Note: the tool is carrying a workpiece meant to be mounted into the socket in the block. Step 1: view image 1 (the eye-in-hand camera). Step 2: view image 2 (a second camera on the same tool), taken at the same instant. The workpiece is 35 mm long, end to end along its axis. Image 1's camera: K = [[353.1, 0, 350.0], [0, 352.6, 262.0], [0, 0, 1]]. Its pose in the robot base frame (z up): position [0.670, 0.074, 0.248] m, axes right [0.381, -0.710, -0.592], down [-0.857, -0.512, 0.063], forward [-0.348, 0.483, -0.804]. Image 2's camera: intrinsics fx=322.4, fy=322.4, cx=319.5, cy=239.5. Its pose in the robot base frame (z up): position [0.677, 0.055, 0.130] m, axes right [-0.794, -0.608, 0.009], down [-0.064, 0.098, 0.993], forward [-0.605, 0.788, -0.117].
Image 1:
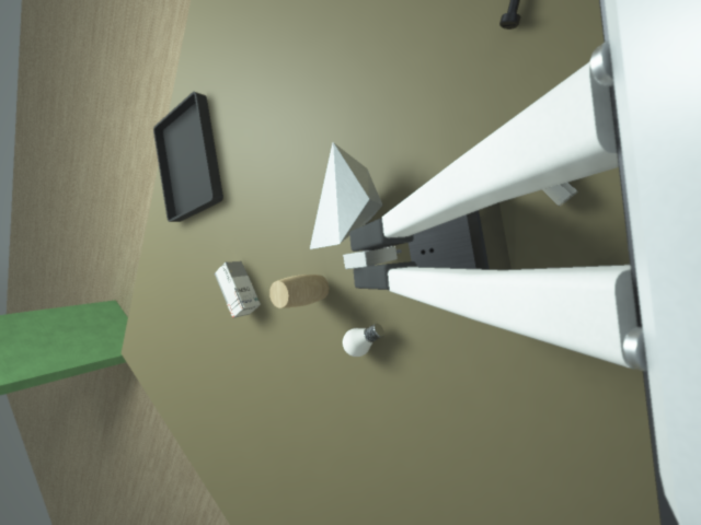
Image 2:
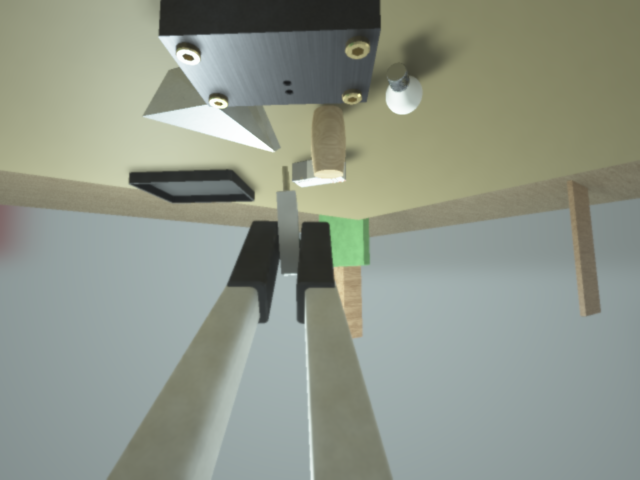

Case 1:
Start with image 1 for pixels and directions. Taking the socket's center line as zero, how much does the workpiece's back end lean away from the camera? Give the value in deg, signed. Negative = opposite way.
-1
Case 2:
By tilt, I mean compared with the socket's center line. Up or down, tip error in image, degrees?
Up 4°
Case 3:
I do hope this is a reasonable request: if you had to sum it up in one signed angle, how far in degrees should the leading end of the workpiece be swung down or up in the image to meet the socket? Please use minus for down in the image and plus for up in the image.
-4°
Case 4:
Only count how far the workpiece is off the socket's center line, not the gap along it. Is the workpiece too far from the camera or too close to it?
Too far from the camera, by 5.4 mm.
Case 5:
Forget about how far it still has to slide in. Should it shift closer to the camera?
Yes
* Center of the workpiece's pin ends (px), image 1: (395, 251)
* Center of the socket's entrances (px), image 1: (427, 251)
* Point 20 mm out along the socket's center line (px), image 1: (410, 253)
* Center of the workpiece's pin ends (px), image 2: (285, 169)
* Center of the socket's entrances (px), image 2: (288, 87)
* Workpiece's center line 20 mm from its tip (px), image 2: (289, 227)
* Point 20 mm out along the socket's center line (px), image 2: (288, 145)
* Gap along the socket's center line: 26.0 mm
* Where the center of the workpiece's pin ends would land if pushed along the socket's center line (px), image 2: (285, 96)
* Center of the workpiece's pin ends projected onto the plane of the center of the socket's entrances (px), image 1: (418, 250)
